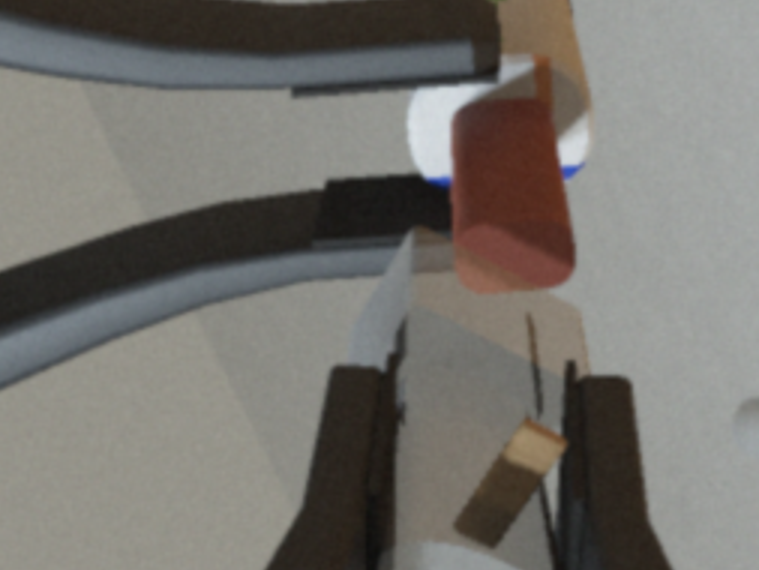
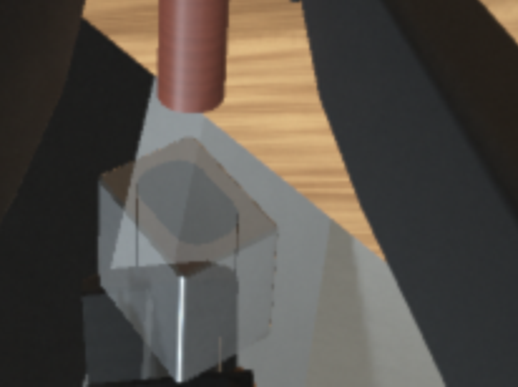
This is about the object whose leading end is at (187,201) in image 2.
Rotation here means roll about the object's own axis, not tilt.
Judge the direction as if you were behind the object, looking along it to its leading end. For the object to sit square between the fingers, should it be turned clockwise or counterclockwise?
counterclockwise
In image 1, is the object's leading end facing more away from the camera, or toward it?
away
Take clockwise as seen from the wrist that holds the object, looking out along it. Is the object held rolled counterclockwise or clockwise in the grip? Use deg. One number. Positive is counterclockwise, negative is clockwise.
-28.2
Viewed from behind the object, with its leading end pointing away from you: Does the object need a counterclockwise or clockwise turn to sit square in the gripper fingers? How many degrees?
counterclockwise, 28.2°
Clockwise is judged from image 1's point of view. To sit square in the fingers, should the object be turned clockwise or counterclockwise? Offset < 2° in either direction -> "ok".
counterclockwise
